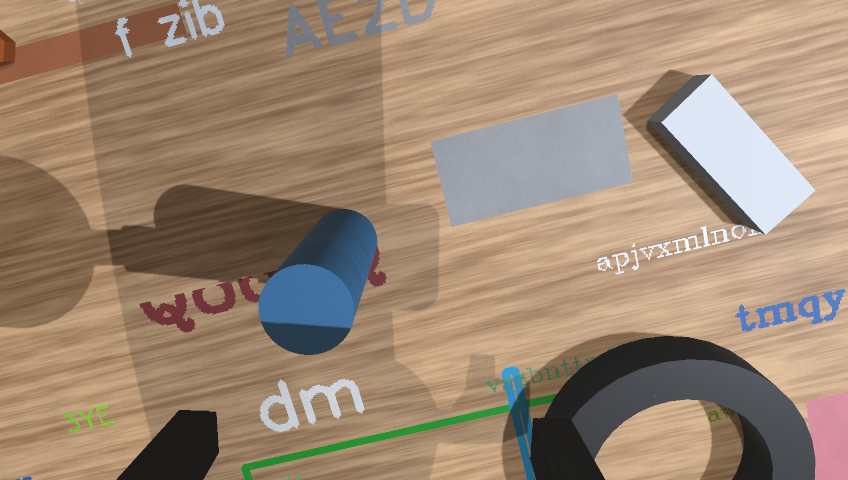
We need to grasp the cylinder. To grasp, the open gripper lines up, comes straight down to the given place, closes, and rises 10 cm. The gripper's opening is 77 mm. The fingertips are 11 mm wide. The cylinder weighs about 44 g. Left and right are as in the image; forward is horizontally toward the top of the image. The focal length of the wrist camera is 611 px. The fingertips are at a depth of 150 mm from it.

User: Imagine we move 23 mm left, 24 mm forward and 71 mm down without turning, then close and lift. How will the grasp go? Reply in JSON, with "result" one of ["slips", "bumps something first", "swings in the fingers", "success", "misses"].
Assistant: {"result": "success"}

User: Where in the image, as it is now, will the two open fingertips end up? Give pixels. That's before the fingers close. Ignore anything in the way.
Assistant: (212, 260) and (433, 264)

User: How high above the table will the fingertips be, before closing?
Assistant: 42 mm
